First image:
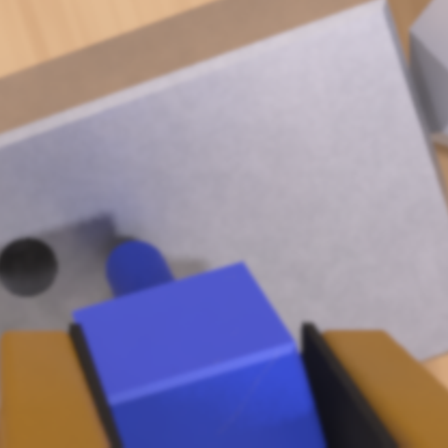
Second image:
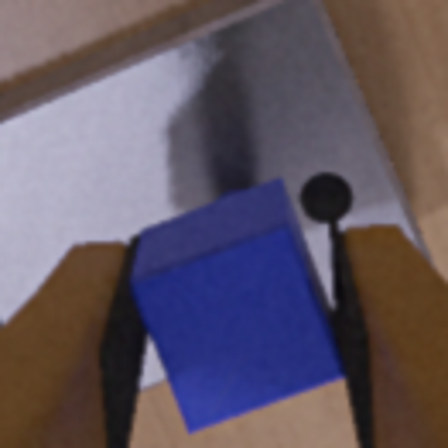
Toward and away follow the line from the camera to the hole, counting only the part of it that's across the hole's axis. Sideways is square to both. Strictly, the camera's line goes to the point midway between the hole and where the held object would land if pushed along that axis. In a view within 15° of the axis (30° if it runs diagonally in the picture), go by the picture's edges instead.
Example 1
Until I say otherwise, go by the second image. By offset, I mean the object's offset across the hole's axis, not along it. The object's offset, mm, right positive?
-10.4 mm
